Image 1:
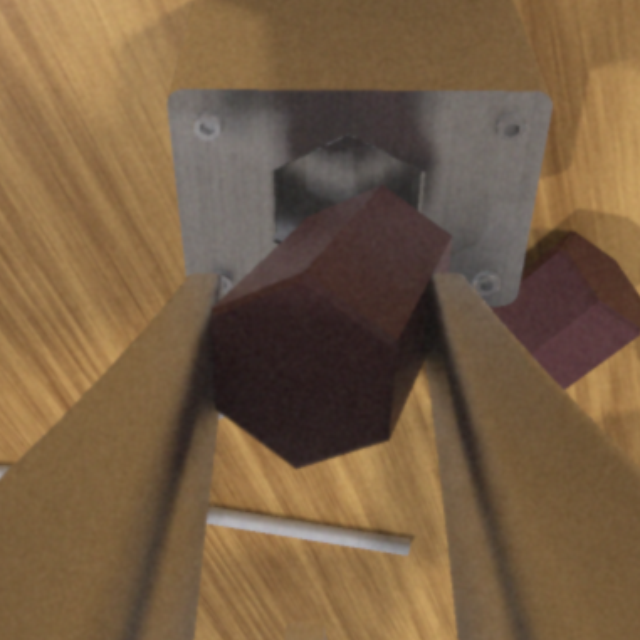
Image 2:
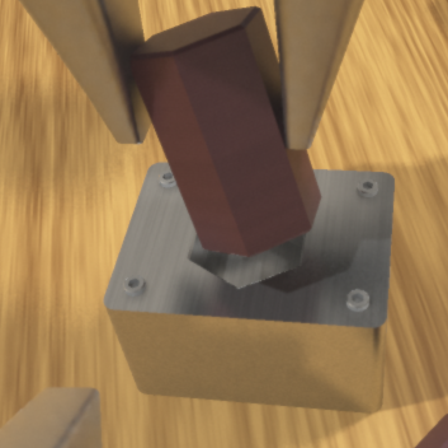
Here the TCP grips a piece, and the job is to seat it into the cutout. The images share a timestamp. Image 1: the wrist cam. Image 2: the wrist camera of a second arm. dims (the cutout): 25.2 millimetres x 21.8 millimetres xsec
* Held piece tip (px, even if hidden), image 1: (377, 264)
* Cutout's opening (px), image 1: (346, 208)
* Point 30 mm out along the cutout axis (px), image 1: (351, 348)
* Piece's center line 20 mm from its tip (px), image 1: (341, 315)
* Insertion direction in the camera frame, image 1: [0.00, -0.64, 0.77]
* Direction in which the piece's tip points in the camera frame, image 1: [0.28, -0.32, 0.90]
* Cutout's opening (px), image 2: (248, 236)
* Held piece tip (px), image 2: (264, 226)
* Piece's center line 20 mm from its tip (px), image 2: (229, 129)
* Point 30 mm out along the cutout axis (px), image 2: (231, 122)
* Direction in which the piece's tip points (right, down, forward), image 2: [0.30, 0.85, 0.43]
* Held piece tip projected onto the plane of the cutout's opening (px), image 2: (267, 254)
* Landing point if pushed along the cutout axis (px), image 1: (375, 229)

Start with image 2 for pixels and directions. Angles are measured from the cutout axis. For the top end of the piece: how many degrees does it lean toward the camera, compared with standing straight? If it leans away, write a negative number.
-23°

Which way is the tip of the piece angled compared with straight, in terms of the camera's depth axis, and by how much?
Toward the camera, 23°

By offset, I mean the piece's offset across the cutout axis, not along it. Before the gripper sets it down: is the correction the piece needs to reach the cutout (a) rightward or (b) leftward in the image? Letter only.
b

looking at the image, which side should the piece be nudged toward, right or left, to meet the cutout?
left

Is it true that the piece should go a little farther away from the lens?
Yes

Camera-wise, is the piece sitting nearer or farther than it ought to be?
nearer

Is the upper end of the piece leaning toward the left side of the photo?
Yes
